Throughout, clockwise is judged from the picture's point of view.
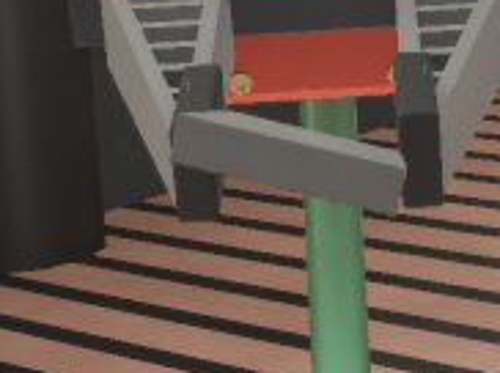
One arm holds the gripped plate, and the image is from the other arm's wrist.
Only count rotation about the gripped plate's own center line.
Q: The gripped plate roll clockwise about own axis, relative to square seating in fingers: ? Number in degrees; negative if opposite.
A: 17.3

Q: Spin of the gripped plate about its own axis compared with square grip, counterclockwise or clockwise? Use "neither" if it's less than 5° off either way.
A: Clockwise

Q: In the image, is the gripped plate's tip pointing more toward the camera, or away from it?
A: Toward
